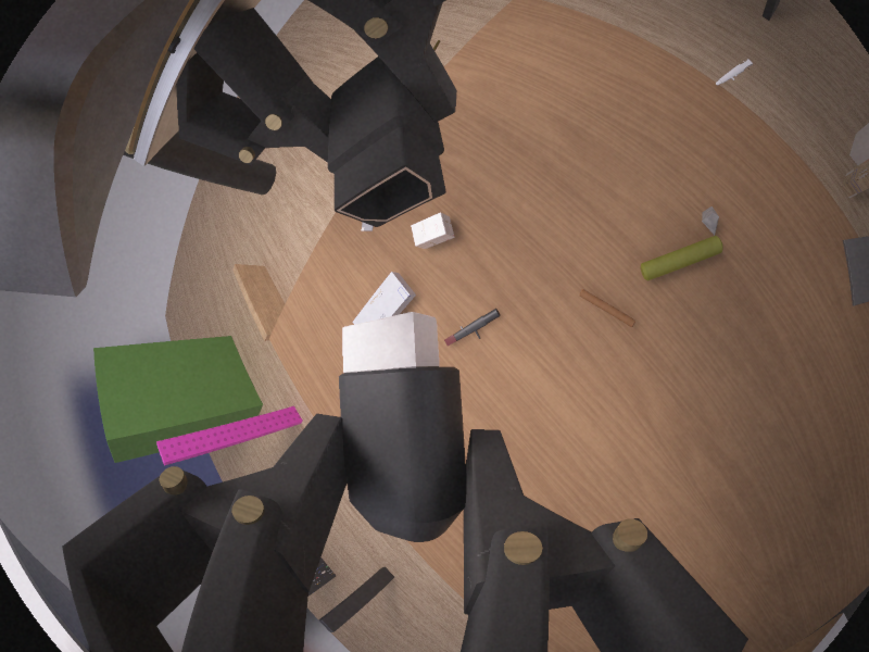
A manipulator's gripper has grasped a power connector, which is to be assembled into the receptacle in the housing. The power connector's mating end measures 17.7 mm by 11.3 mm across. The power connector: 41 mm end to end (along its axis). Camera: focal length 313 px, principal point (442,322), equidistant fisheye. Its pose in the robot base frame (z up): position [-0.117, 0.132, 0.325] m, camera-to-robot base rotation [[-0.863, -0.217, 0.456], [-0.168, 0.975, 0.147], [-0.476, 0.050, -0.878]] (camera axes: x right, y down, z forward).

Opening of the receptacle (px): (389,200)
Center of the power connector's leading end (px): (394,323)
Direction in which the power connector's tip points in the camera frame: [-0.07, -0.98, 0.18]
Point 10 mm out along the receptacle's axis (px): (393,242)
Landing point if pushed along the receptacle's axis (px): (381,208)
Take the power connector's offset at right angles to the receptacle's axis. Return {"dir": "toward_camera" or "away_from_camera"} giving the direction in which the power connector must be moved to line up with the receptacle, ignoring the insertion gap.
{"dir": "toward_camera"}
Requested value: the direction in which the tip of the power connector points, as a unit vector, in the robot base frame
[0.35, -0.92, -0.18]
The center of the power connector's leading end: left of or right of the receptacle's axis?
Left
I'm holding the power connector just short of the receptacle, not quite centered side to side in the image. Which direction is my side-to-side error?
Leftward.
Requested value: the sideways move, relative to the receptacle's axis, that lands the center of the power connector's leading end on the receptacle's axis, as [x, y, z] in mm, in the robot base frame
[-2.9, -1.5, 1.2]
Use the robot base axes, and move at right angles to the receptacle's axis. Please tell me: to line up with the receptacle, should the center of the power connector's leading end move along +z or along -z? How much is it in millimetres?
1 mm +z
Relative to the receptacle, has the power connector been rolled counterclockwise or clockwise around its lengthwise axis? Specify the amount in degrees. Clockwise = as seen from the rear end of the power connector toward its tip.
1 deg clockwise
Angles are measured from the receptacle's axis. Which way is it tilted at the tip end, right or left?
right
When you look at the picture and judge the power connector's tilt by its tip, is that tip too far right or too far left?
The tip is too far right.
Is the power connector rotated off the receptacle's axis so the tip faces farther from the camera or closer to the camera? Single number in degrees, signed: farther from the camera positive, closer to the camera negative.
1
